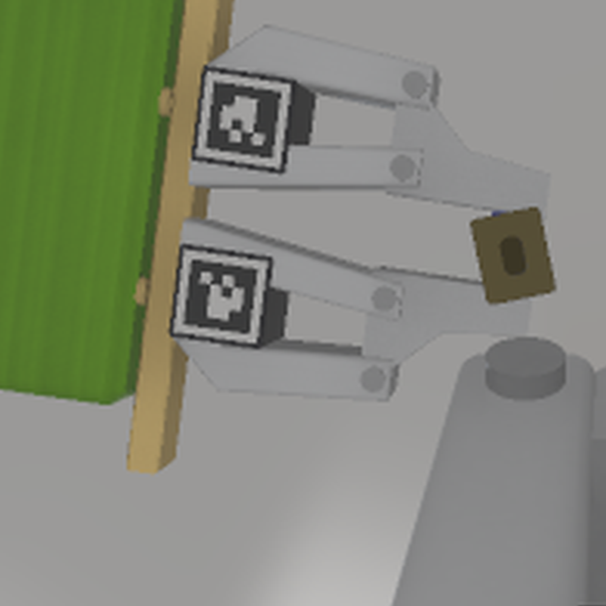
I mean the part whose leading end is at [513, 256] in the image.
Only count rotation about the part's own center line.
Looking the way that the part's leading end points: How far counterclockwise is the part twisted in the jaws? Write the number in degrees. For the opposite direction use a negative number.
-20.5
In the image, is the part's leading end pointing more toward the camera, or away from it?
toward
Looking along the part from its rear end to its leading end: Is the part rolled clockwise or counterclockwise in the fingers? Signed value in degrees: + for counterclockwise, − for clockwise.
-20.5
